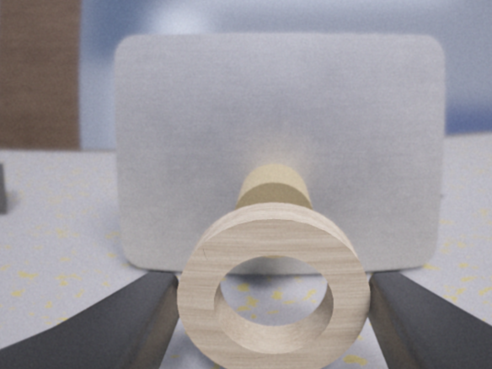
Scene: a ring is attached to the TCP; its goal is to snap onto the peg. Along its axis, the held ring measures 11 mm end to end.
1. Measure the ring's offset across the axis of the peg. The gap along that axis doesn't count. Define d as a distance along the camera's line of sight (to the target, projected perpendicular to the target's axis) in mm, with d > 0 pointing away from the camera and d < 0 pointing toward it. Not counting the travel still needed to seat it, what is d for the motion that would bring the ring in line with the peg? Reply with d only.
-5.0

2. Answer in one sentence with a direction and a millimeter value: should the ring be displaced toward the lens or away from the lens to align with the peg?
It should be displaced 5.0 mm toward the lens.

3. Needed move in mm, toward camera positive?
5.0 mm
